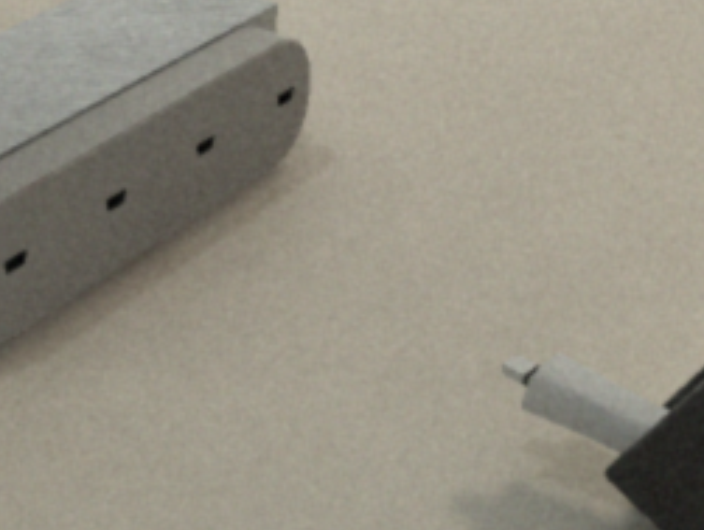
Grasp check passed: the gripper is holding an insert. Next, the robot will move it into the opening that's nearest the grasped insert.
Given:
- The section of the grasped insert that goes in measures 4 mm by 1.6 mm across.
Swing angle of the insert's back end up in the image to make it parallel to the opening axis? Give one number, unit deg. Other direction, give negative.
+4.4

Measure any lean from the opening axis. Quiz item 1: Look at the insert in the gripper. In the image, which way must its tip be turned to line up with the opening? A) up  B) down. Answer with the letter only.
B

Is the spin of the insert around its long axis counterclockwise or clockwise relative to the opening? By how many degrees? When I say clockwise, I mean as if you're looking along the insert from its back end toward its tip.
Hard to tell from this view: somewhere between 44.0° clockwise and 3.0° clockwise. A closer look or another angle would help.

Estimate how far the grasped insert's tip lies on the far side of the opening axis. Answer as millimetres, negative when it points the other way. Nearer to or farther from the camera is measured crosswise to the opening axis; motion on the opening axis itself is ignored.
+1
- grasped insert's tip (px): (507, 363)
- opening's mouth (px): (116, 200)
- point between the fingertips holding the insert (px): (689, 485)
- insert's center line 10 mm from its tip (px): (578, 399)
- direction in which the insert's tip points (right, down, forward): [-0.79, -0.42, 0.44]
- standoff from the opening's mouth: 63 mm
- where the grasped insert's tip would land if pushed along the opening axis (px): (115, 207)
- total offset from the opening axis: 1 mm
